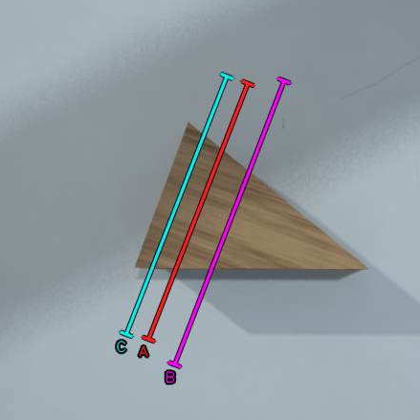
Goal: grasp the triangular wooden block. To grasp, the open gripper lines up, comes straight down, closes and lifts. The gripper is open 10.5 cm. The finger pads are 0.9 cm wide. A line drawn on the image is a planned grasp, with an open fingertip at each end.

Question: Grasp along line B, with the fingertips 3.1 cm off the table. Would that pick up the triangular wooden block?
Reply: Yes.
